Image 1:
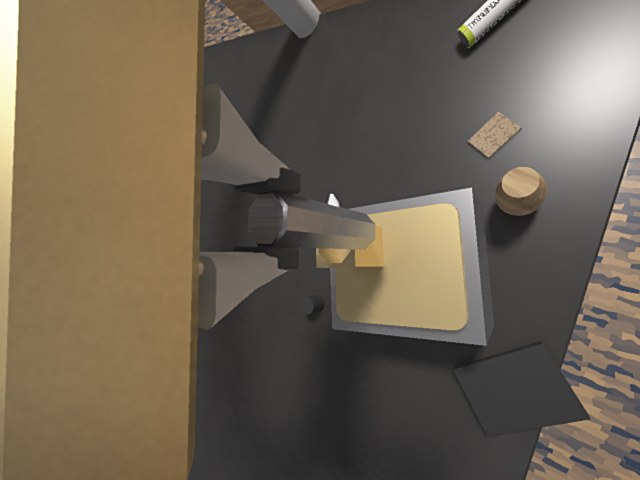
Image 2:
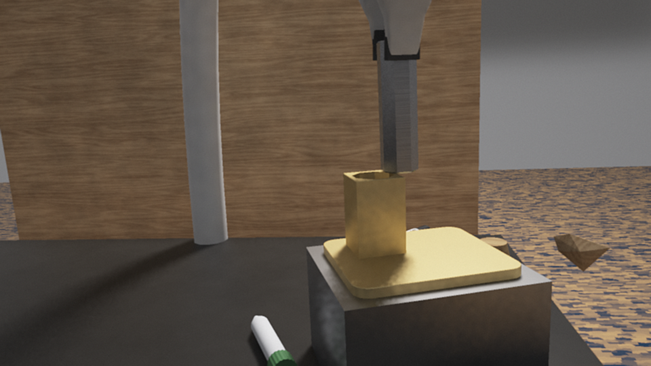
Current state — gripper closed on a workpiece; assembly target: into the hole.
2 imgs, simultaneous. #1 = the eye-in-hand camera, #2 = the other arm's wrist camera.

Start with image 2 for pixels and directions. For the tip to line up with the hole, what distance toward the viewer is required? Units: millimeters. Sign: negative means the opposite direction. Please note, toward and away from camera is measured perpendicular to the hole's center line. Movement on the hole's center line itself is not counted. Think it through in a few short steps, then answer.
Image 2: tip at (399, 170), hole at (373, 175)
Image 1: tip at (359, 231), hole at (334, 244)
Let g be the gap along the axis, d the offset away from image 2's camera, and s the offset to the right in image 2
s ≈ 17.8 mm
In image 2 it looks 2.9 mm out along the axis: 0.98 g + 0.18 d = 2.9
In image 1 it looks -10.3 mm across the axis (down is positive): -0.99 d + 0.16 s = -10.3
Solving: g = 0.5 mm, d = 13.3 mm
Final answer: 13.3

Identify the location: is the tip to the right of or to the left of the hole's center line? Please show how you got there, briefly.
Tip at (399, 170), hole at (373, 175)
Gap along the axis ≈ 0.5 mm
Pushed straight in, it lands at (399, 171)
Its miss has a component of 26.6 px to the right
Scale that way ≈ 1.49 px/mm
Offset = 26.6 / 1.49 = 17.9 mm
Final answer: right

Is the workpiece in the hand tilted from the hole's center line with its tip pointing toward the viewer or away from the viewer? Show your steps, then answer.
If it were straight, the workpiece would be seen about 80° from end-on
It's seen about 78° from end-on
Its rear end leans 80 - 78 = 2° toward the viewer, so its tip points away from the viewer
Final answer: away
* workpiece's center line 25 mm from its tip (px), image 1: (340, 229)
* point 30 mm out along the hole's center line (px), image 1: (308, 241)
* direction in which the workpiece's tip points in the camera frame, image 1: [0.59, 0.04, 0.81]
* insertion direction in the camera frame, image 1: [0.57, 0.07, 0.82]
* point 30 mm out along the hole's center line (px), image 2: (371, 130)
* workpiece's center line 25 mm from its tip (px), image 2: (398, 134)
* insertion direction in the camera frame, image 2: [0.05, 0.98, 0.20]
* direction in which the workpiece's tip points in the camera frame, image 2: [0.06, 0.97, 0.22]
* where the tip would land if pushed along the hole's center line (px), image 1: (360, 232)

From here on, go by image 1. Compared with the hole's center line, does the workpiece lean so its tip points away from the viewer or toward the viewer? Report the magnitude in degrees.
1 degree toward
